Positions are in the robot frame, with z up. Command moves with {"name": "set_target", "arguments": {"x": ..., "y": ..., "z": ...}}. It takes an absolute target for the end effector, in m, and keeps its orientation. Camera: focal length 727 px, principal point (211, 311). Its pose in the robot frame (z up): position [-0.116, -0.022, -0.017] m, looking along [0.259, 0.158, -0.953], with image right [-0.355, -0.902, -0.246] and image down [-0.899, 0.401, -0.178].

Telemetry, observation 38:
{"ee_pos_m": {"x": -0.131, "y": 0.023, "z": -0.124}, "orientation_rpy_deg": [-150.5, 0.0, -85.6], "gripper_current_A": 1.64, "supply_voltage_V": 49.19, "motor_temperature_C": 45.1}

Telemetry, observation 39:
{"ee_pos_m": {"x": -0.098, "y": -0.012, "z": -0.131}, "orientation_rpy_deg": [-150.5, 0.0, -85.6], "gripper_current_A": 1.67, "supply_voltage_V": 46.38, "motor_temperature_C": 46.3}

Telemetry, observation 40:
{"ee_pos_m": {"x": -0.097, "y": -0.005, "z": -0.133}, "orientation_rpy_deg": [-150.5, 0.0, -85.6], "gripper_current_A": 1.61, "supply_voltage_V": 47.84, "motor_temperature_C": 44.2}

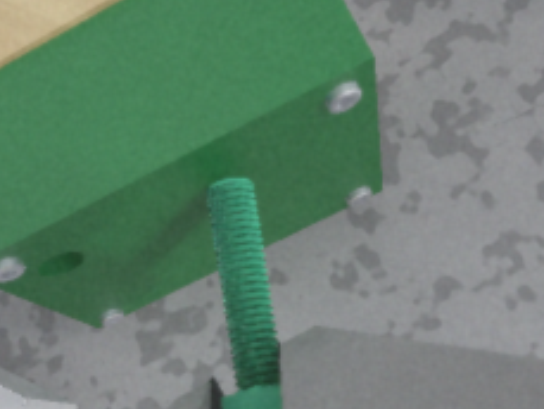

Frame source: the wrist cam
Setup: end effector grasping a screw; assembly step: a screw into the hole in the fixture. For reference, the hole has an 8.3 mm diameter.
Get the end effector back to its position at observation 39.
{"name": "set_target", "arguments": {"x": -0.098, "y": -0.012, "z": -0.131}}

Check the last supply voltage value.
47.84 V

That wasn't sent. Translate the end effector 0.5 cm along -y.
{"name": "set_target", "arguments": {"x": -0.097, "y": -0.010, "z": -0.133}}
